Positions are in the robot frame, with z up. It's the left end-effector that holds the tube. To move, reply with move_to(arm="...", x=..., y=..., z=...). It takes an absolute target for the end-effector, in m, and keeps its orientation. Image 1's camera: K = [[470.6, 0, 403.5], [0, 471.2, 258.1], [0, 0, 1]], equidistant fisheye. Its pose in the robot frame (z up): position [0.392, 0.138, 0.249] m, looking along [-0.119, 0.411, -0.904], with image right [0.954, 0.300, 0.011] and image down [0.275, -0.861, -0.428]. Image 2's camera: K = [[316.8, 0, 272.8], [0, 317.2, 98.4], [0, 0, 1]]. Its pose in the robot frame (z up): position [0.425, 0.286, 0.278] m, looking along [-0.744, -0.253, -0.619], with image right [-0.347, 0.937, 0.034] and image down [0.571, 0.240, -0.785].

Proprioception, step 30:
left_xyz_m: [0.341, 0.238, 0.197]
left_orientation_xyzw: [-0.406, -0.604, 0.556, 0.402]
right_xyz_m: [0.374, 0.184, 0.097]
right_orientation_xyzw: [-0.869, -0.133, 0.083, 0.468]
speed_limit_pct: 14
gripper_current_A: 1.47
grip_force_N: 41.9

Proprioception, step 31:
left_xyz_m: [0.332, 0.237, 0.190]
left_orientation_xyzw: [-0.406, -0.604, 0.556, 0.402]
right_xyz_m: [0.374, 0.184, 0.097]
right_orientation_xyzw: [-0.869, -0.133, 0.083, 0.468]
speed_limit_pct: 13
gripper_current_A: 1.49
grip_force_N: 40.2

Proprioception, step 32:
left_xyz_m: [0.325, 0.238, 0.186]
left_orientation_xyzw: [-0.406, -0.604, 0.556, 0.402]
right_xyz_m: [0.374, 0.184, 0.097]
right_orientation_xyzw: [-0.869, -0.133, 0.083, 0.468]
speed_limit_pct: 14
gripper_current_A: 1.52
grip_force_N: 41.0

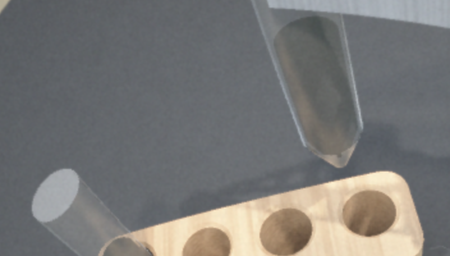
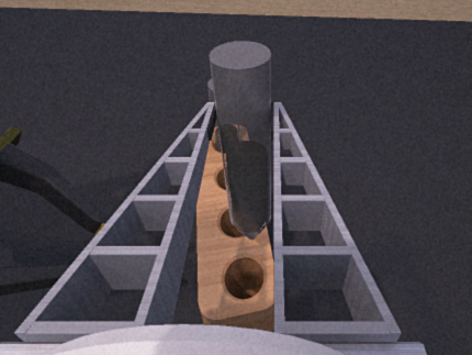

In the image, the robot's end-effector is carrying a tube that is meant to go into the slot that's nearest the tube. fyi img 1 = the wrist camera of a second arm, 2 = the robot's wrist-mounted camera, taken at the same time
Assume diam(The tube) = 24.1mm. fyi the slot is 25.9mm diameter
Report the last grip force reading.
41.0 N
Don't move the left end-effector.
move_to(arm="left", x=0.325, y=0.238, z=0.186)
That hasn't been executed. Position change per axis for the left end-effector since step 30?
[-0.016, 0.000, -0.011]
